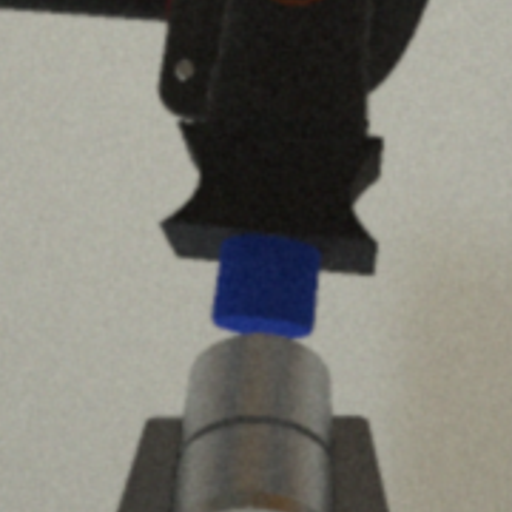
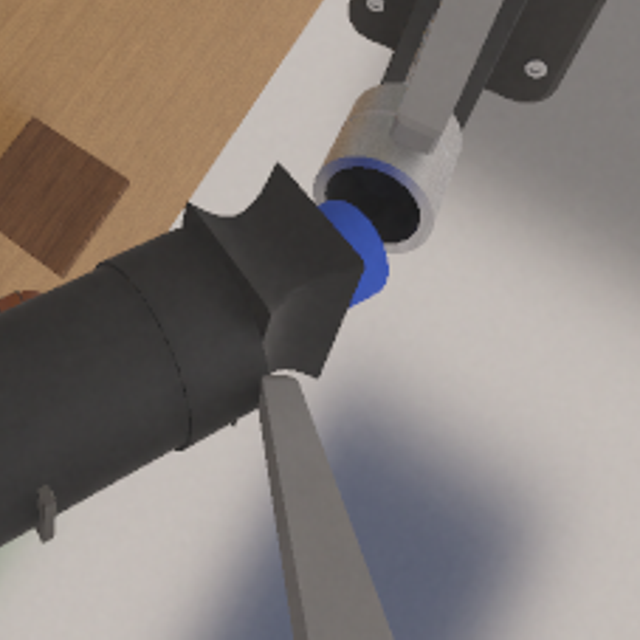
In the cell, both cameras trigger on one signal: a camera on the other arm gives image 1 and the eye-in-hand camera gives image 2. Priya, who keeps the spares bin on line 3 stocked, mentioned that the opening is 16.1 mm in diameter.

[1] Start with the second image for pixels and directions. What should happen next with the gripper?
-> Tilt the grasped part's rear end 31° right and 7° closer to the camera, pivoting on its leading end. Then slide it straight in.
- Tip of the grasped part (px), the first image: [262, 328]
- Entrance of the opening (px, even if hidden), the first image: [259, 384]
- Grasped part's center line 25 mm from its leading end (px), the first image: [280, 169]
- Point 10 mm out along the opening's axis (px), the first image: [262, 327]
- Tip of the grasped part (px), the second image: [354, 244]
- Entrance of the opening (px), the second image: [371, 205]
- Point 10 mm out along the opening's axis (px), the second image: [354, 244]
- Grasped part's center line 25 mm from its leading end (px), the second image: [228, 308]
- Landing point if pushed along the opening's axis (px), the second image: [371, 205]
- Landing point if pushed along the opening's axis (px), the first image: [259, 384]
